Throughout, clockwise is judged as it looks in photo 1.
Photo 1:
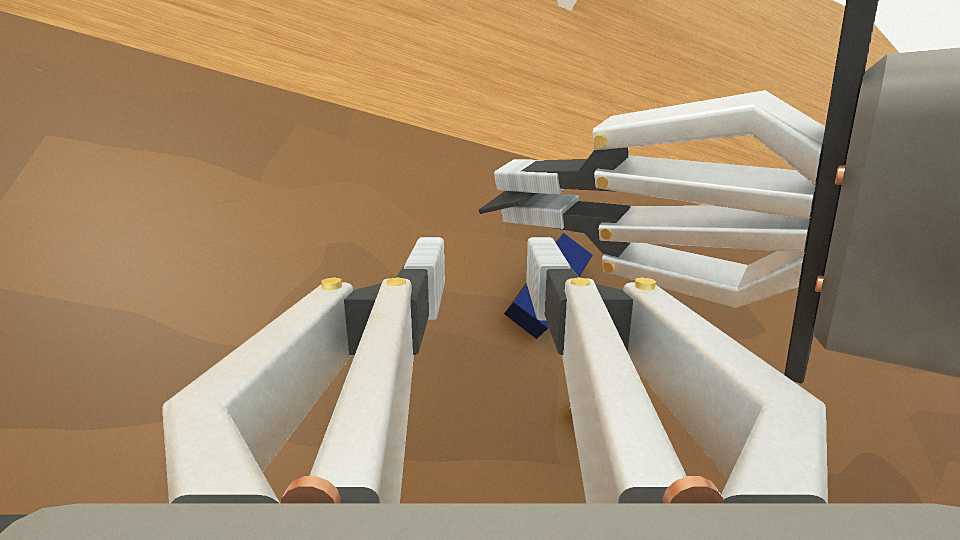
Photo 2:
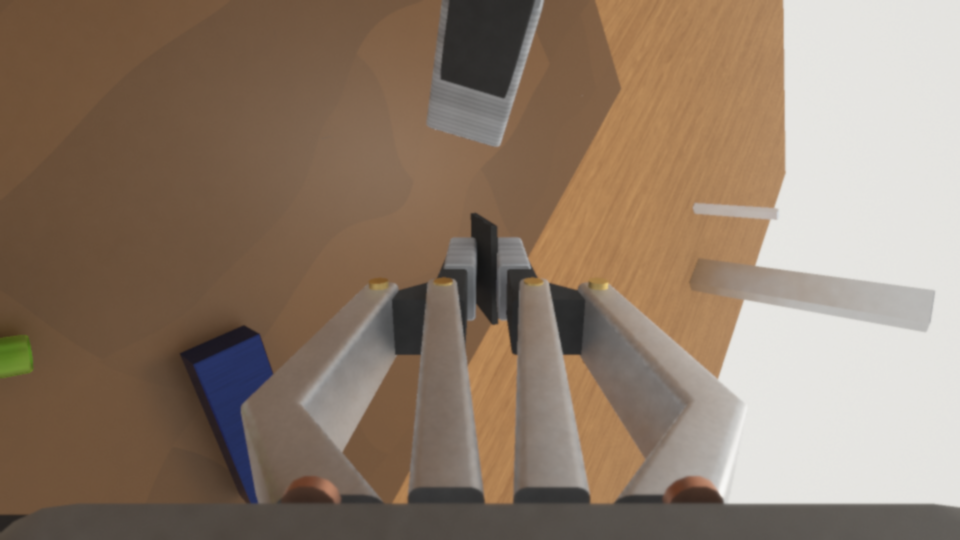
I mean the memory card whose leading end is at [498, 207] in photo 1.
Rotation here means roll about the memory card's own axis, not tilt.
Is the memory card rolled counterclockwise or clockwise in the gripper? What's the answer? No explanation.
counterclockwise
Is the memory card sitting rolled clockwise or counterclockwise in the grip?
counterclockwise
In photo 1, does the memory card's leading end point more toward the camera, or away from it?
toward
